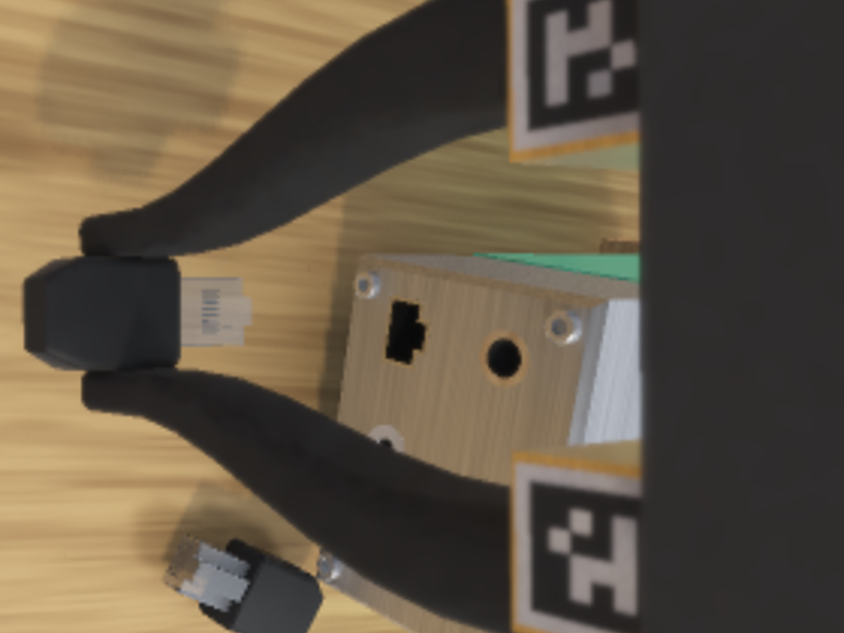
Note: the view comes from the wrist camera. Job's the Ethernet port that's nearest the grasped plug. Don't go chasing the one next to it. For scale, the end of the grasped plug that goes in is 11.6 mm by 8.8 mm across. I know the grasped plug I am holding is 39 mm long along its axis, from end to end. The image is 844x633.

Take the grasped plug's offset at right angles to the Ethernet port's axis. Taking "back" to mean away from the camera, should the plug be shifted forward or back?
back
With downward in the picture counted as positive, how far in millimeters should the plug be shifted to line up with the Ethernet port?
+4 mm
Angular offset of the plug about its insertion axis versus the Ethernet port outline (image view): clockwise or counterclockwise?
counterclockwise
